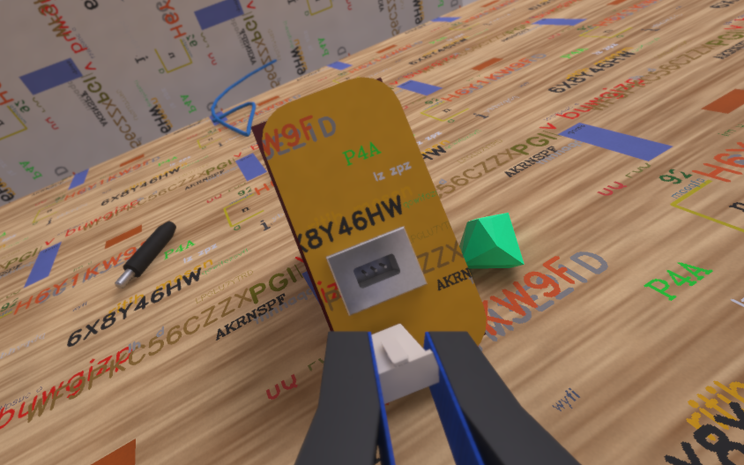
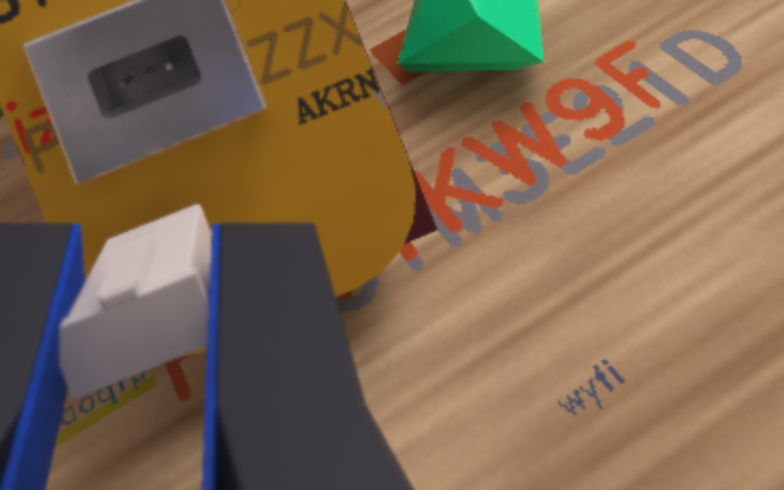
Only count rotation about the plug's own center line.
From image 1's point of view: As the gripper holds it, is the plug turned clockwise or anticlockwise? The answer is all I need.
Anticlockwise
